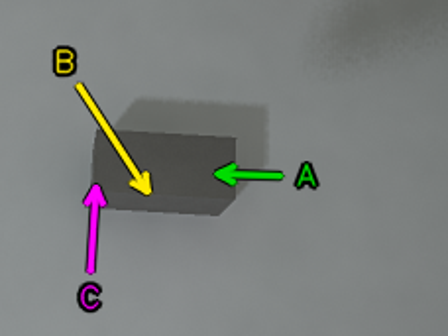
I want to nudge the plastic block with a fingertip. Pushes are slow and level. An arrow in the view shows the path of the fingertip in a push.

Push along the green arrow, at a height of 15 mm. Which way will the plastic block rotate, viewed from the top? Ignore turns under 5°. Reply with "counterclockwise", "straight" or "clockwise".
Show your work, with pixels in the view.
The push goes from (280, 175) to (217, 173).
In the view, it goes mostly left.
The center of mass is at (159, 174).
The push's line passes through the center of mass.
Pushing left, through the center of mass, slides it with almost no turn.
Answer: straight
